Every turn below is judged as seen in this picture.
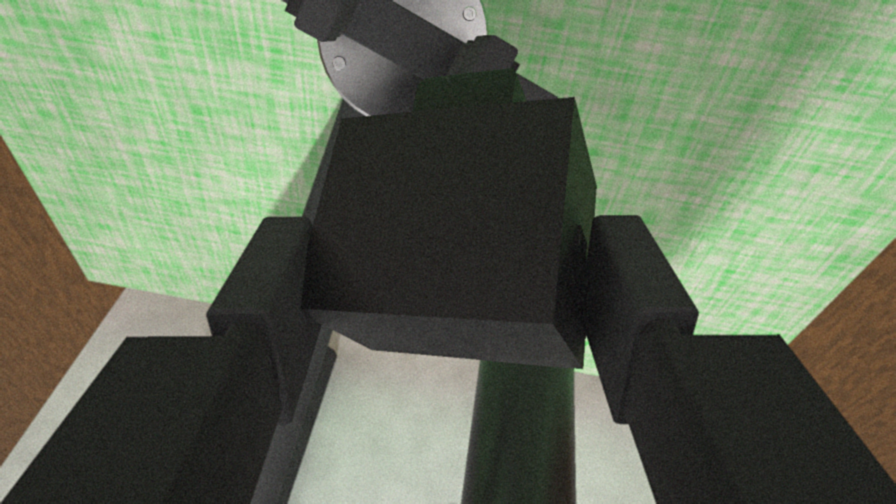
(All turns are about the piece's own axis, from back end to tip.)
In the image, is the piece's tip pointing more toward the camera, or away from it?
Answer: Away

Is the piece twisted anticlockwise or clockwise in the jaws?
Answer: Anticlockwise

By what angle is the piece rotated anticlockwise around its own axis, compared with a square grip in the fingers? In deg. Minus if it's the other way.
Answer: 20
